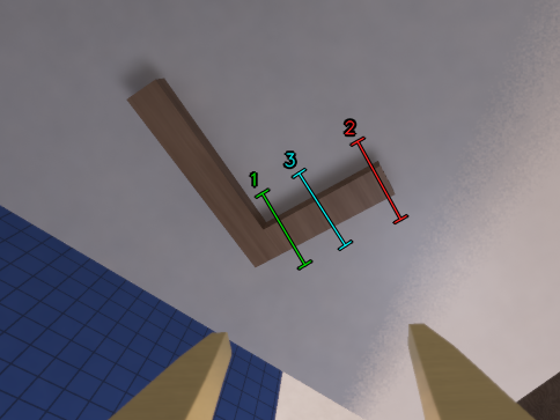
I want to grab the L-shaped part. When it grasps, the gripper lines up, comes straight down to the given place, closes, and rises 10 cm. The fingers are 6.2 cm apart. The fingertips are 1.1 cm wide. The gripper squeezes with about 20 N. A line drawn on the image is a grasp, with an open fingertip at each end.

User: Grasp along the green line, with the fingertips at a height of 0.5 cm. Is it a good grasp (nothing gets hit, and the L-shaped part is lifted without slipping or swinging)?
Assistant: Yes.
